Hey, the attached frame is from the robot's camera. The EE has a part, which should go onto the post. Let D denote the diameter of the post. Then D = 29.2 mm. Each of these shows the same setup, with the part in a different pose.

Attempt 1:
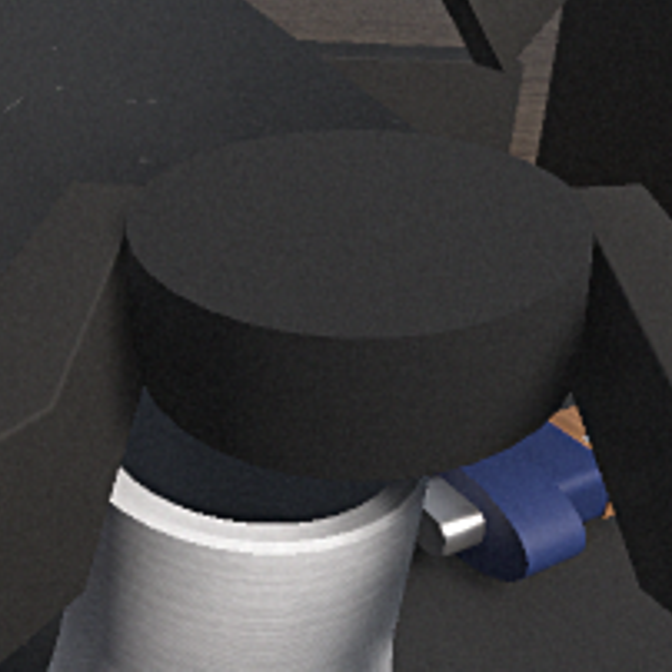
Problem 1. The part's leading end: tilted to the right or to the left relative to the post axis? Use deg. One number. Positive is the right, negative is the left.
7

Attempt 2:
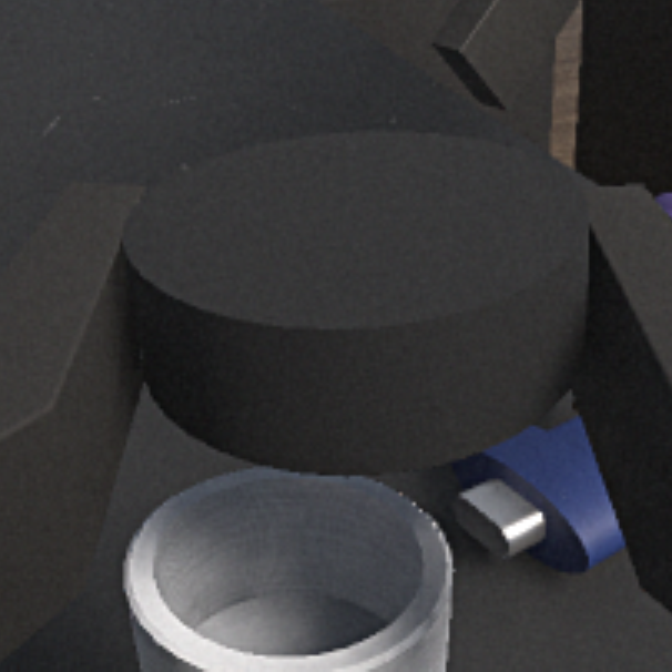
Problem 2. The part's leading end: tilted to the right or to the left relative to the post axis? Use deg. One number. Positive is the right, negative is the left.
3

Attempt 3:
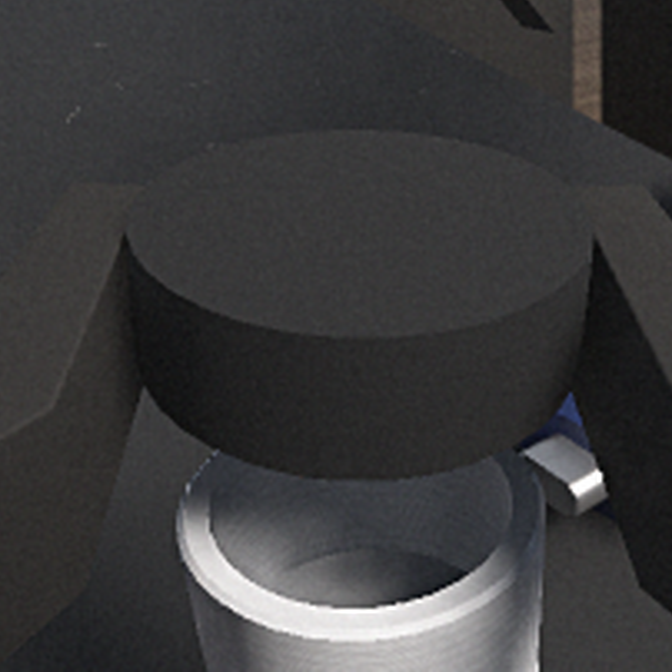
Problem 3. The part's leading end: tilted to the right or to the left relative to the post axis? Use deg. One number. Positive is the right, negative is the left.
-4

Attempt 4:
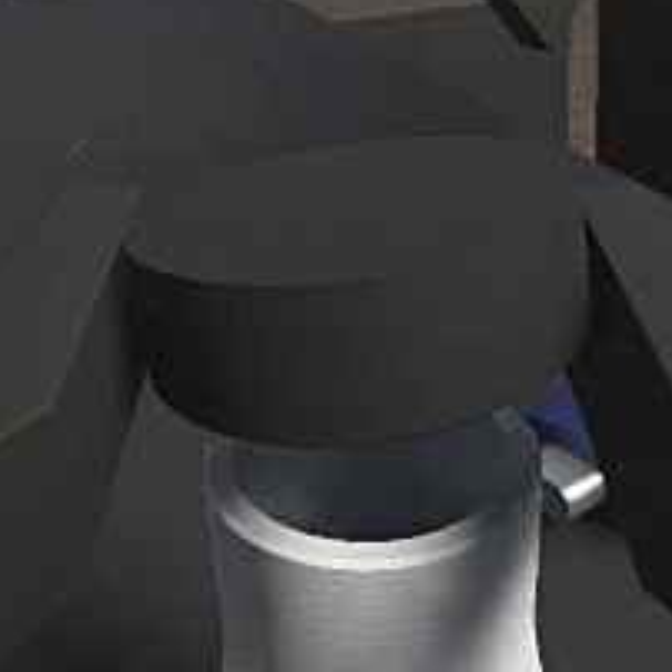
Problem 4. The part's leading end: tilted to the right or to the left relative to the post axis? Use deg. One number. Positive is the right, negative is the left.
6

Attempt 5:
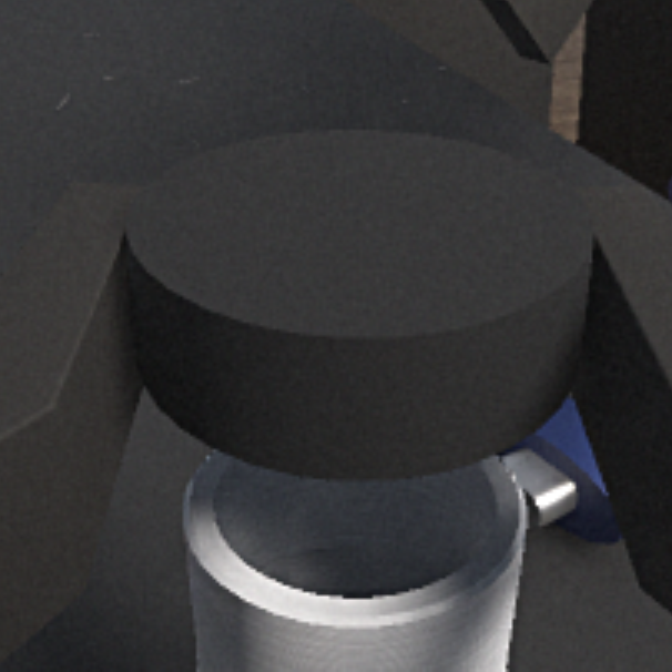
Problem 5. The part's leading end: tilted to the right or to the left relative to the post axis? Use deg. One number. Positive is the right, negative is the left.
0

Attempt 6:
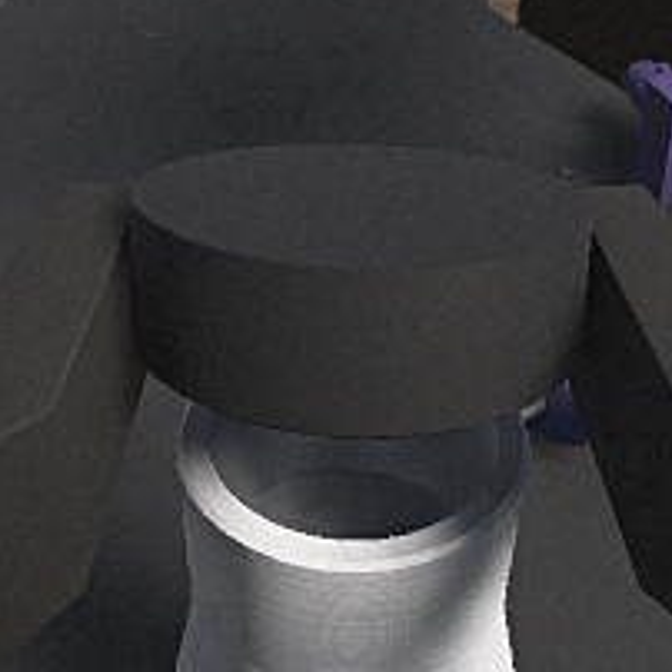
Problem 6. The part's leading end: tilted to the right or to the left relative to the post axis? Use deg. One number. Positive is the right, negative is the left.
0

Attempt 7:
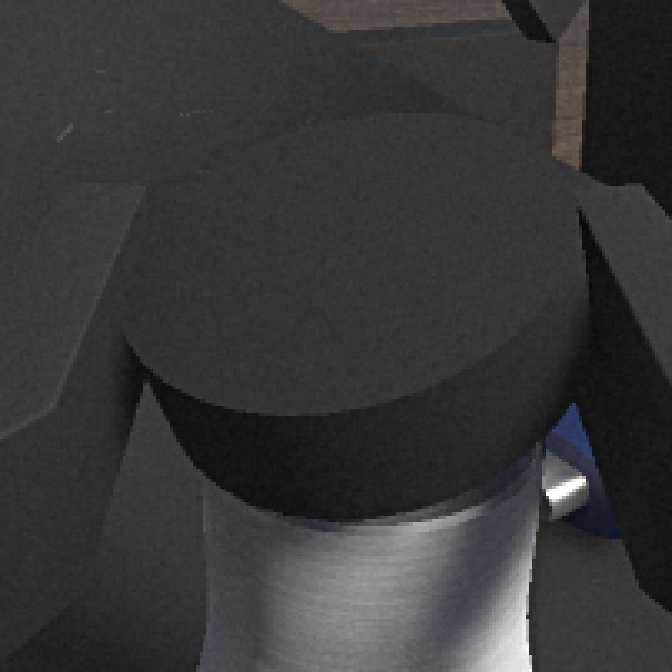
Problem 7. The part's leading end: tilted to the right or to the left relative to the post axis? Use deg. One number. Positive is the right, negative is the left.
13

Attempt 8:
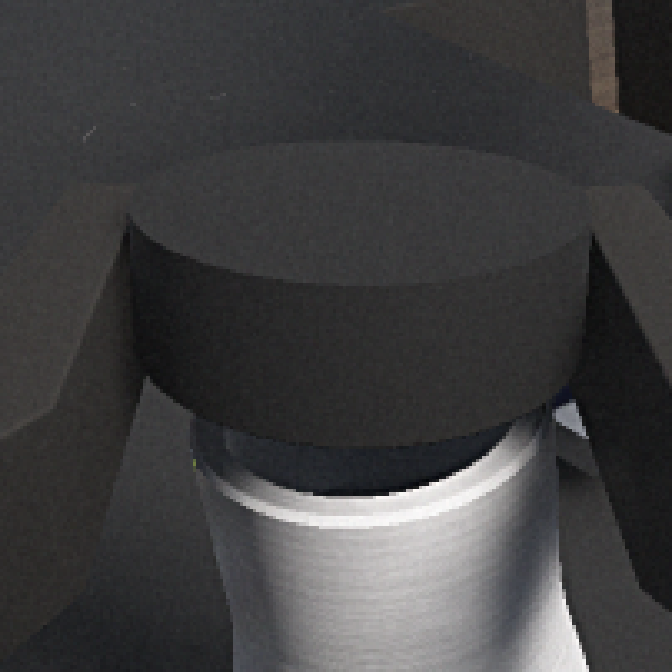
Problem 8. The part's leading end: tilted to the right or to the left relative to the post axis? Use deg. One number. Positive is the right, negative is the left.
-7
